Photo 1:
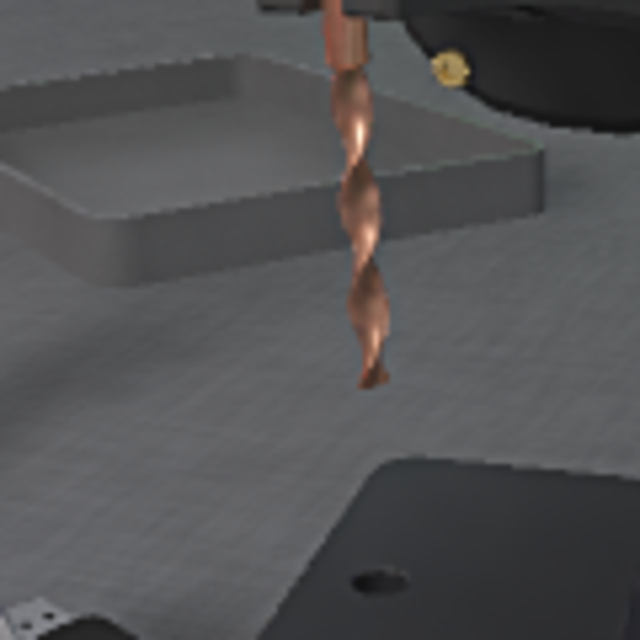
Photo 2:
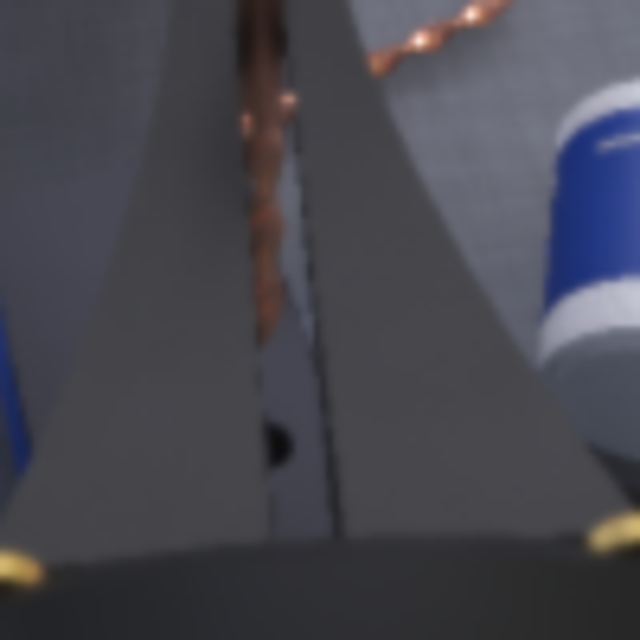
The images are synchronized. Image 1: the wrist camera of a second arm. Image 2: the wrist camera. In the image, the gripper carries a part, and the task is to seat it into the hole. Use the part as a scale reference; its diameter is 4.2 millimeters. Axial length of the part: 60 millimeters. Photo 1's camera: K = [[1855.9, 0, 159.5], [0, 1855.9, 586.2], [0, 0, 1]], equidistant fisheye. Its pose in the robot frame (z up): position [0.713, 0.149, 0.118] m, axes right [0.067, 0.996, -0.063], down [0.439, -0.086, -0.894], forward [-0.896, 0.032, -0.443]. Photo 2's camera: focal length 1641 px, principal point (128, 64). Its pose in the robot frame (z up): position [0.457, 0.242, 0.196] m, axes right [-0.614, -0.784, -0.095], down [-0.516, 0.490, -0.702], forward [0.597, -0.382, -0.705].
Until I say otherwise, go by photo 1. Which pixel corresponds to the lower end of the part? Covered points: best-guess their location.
(373, 383)

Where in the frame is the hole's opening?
(380, 581)

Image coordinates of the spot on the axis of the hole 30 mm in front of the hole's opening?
(376, 313)

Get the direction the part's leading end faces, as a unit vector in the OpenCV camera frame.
[0.11, 0.88, 0.46]

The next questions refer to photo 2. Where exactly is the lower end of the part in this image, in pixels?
(263, 333)

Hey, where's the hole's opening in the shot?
(265, 445)

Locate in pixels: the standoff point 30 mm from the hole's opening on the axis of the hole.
(255, 287)

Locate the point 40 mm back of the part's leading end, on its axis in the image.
(260, 55)

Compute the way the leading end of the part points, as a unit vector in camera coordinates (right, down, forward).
[0.06, 0.73, 0.68]

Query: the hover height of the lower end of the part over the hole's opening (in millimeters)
22 mm

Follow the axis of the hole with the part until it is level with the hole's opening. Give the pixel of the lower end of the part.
(271, 446)

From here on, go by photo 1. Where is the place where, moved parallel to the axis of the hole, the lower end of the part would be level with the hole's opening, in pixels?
(376, 579)

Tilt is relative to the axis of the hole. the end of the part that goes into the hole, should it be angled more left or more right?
left
